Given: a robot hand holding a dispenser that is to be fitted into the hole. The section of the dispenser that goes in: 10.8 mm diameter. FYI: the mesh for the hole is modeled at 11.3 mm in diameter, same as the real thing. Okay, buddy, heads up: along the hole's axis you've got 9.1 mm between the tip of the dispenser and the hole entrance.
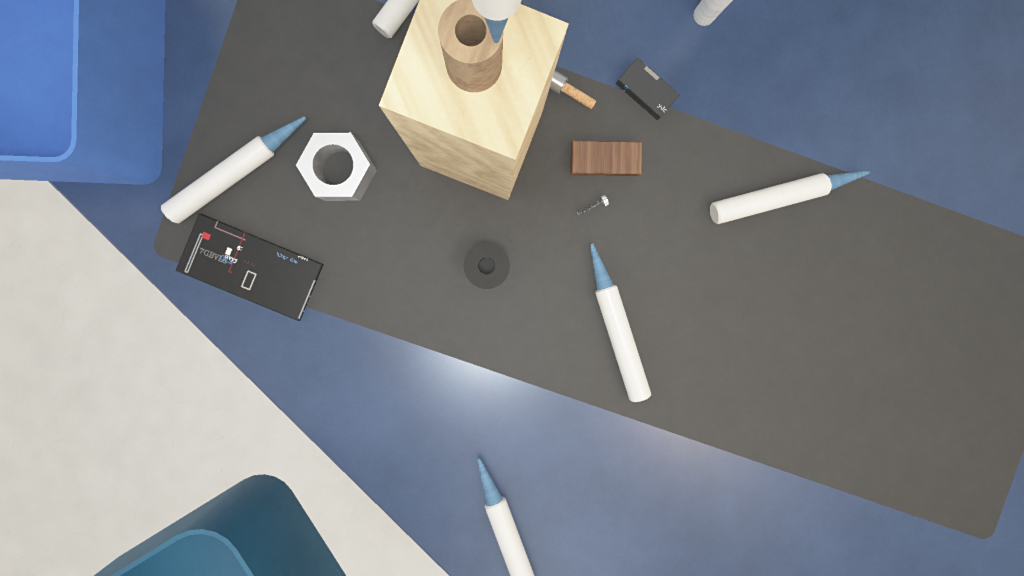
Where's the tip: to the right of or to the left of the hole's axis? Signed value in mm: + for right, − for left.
+9

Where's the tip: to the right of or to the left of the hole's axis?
right

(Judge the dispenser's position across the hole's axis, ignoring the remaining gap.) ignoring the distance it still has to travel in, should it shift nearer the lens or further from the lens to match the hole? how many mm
further from the lens, 7 mm

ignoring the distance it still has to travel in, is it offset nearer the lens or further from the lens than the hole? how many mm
nearer the lens, 7 mm

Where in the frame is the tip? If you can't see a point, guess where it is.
(496, 40)

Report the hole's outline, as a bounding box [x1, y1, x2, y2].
[454, 14, 486, 46]

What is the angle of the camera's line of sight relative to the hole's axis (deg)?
24

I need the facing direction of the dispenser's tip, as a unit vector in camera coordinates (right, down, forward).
[-0.03, -0.02, 1.00]

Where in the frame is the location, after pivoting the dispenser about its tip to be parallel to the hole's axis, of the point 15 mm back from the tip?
(496, 19)

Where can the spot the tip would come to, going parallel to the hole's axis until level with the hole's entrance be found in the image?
(496, 50)
